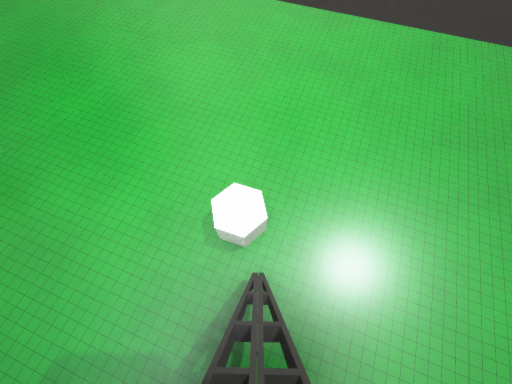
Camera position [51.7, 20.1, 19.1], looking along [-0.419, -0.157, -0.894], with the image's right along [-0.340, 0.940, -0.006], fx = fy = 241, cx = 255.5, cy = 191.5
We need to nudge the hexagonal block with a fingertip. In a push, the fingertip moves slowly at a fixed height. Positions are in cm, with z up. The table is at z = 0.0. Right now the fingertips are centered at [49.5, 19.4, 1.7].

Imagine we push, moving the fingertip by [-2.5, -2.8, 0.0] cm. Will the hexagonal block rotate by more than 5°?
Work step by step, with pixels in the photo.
The push goes from [258, 275] to [234, 230].
In the photo, it goes mostly up.
The center of mass is at [240, 215].
The push's line passes left of the center of mass.
Pushing up, left of the center of mass, turns it clockwise.
Answer: Yes

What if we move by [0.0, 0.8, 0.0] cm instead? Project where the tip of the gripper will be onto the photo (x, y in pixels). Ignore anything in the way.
[268, 279]
